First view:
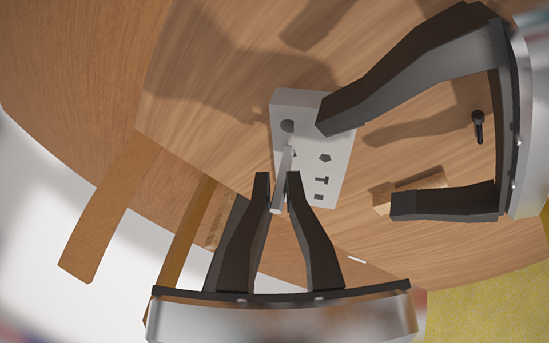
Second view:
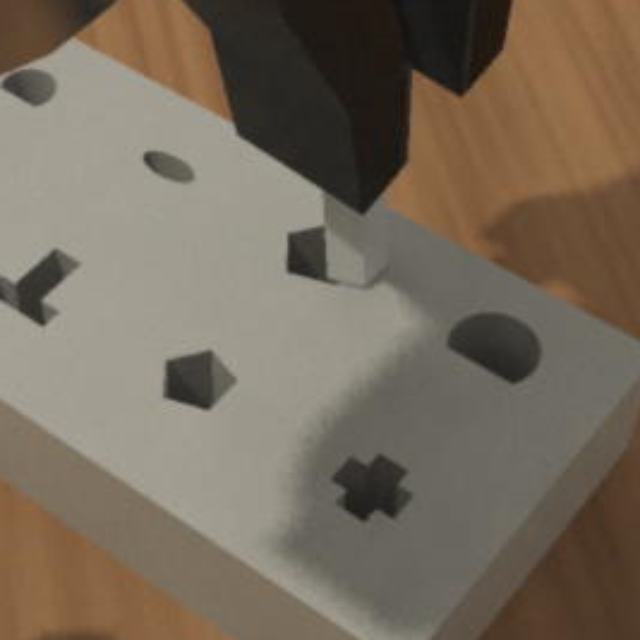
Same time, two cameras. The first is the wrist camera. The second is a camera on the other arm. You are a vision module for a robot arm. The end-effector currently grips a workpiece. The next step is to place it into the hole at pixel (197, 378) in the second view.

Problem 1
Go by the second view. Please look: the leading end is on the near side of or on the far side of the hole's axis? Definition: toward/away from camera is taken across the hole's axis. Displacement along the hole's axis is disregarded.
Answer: Far side
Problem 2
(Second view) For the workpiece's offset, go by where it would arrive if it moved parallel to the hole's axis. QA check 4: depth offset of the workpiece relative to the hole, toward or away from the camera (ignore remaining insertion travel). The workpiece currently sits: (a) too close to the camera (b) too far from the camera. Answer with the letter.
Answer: b
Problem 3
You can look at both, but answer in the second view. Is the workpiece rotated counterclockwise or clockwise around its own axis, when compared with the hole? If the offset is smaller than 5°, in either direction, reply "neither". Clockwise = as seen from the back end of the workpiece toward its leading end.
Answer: neither
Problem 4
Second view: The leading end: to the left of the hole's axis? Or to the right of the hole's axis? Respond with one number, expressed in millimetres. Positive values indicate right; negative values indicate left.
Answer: 21.1
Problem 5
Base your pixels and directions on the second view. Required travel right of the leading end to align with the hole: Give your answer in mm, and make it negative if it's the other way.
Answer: -21.1
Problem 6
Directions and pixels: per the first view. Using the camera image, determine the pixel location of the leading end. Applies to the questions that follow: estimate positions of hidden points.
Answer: (288, 149)
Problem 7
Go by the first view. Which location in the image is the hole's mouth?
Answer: (325, 158)
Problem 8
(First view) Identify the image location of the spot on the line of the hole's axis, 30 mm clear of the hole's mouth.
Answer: (321, 189)
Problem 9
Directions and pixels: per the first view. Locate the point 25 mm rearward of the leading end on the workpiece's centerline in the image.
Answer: (282, 176)
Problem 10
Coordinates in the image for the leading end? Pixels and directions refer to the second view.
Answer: (354, 265)
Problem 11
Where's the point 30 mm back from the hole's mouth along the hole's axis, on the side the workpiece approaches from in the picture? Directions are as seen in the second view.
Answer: (189, 222)
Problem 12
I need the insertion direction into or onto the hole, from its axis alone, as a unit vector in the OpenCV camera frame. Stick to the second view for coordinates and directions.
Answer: [0.02, 0.59, 0.80]
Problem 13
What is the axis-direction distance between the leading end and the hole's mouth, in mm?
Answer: 0.5 mm
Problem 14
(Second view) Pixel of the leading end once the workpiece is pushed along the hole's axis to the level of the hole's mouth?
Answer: (354, 267)
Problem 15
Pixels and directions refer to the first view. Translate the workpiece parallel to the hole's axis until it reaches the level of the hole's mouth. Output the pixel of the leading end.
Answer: (288, 149)
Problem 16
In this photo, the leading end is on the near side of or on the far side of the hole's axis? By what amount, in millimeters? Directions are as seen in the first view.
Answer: Near side, 2.6 mm
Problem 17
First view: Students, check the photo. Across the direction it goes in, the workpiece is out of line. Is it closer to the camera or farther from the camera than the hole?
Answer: Closer
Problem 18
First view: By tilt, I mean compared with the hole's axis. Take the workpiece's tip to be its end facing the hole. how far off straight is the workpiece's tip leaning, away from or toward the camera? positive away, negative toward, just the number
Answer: -5°
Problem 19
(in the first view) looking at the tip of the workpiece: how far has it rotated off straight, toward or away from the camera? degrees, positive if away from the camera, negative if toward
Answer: -5°
